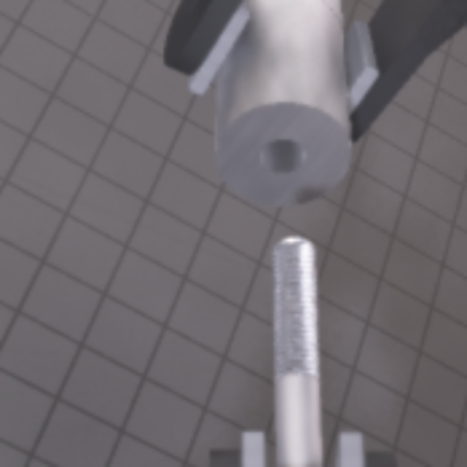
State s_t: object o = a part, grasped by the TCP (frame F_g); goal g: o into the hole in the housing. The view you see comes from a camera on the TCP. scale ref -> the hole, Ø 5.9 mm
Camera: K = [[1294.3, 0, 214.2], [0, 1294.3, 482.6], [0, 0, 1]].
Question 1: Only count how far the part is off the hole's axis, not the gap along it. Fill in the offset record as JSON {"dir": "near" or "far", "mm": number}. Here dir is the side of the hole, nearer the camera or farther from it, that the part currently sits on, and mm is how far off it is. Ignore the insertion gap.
{"dir": "near", "mm": 7.6}
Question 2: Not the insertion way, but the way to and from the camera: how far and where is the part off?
7.6 mm too close to the camera
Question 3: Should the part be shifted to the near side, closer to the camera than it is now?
No
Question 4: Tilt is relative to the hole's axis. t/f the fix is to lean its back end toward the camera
true
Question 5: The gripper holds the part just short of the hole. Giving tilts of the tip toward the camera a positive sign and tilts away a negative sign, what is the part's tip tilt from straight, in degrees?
+6°
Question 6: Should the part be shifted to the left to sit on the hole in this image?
Yes
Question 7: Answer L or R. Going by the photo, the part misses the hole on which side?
R
